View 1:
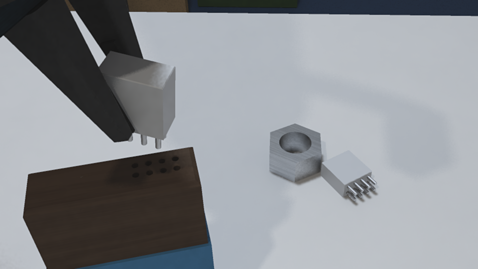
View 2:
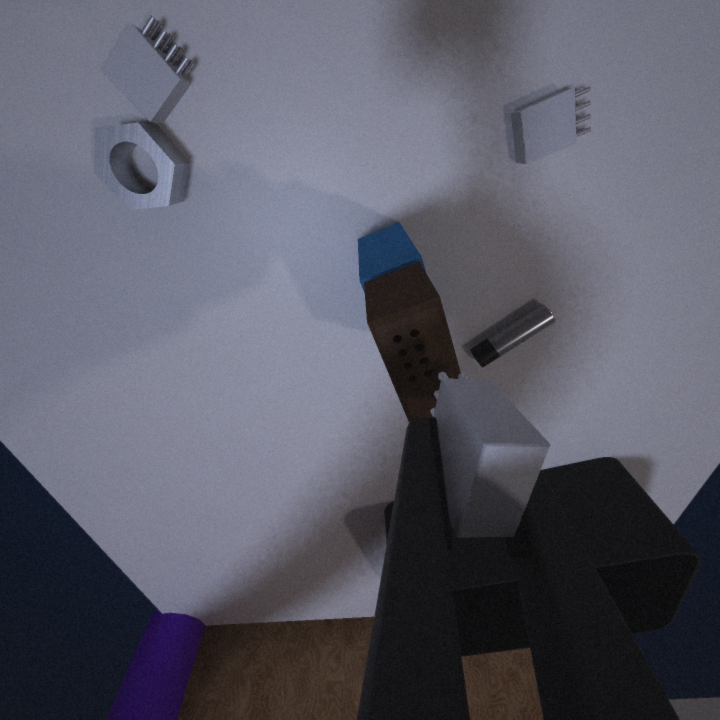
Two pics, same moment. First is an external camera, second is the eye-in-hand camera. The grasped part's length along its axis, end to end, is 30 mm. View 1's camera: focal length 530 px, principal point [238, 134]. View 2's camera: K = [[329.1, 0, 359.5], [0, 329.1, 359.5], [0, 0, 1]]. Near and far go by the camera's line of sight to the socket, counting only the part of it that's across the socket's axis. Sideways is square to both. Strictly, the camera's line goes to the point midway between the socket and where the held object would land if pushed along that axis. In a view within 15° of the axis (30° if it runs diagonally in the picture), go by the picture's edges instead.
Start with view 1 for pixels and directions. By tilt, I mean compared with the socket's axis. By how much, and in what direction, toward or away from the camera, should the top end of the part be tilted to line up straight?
7° away from the camera
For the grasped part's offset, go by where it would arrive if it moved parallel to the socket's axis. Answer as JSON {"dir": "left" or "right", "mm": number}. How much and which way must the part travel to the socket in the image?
{"dir": "right", "mm": 3.3}
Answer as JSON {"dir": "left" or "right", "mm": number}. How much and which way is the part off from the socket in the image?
{"dir": "left", "mm": 3.3}
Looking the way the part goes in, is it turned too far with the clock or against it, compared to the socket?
With it
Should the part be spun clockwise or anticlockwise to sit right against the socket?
anticlockwise
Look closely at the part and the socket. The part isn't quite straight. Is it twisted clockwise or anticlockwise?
clockwise
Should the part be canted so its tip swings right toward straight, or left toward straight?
Right
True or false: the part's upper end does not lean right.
false
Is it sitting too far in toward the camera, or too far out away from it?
Too far in toward the camera
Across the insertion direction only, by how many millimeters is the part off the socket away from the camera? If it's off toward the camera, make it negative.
-4.3 mm
